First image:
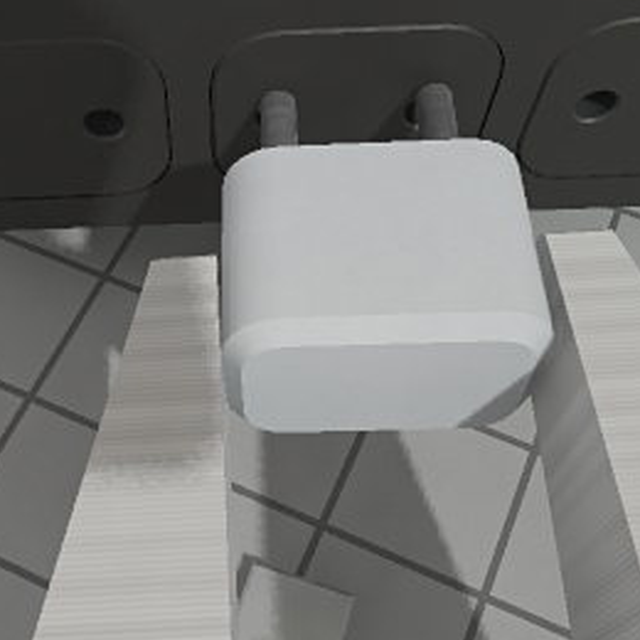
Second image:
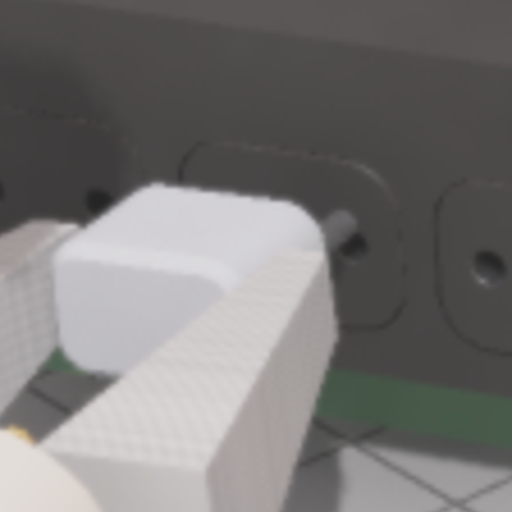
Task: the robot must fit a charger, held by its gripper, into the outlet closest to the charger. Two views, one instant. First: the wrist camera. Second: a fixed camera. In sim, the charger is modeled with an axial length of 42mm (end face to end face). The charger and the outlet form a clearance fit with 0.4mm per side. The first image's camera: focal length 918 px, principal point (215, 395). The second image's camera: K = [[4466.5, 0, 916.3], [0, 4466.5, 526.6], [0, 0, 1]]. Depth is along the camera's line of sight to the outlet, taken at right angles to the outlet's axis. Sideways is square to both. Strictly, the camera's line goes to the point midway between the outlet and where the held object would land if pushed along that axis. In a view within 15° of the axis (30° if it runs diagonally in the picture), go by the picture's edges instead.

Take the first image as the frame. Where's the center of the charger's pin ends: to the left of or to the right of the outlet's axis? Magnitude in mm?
right, 0.8 mm
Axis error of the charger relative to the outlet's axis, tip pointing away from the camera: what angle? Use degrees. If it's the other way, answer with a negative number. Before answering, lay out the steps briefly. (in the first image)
If it were straight, the charger would be seen about 47° from end-on
It's seen about 42° from end-on
Its back end leans 47 - 42 = 5° nearer to the camera, so its tip points further from the camera
Final answer: 5
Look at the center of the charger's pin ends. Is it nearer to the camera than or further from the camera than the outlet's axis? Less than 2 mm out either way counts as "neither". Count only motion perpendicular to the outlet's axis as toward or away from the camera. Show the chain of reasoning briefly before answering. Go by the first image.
The first image: tip at (354, 98), outlet at (350, 116)
The second image: tip at (287, 215), outlet at (291, 236)
Let g be the gap along the axis, d the offset away from the first image's camera, and s the offset to the right in the first image
s ≈ 0.8 mm
In the first image it looks -2.0 mm out along the axis: 0.75 g + 0.67 d = -2.0
In the second image it looks -2.6 mm across the axis (right is positive): 0.8 d + 0.59 s = -2.6
Solving: g = 0.8 mm, d = -3.8 mm
Final answer: nearer
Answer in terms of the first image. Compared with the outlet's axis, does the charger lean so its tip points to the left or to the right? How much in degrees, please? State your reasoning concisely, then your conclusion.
Tip at (354, 98)
30 mm back along its center line: (373, 293)
If it were straight, that would be at (382, 306)
The difference has a component of 7.3 px to the left
At about 9.4 px/mm, that's 7.3 / 9.4 = 0.8 mm
Its back end leans asin(0.8 / 30) = 2° that way, so its tip points to the right
Final answer: right, 2°
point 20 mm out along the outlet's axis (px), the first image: (367, 246)
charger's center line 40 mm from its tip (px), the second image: (152, 317)
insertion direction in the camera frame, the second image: [0.31, -0.50, 0.81]
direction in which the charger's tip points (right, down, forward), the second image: [0.35, -0.42, 0.84]
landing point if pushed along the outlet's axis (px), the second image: (289, 213)
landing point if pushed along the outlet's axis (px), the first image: (354, 94)
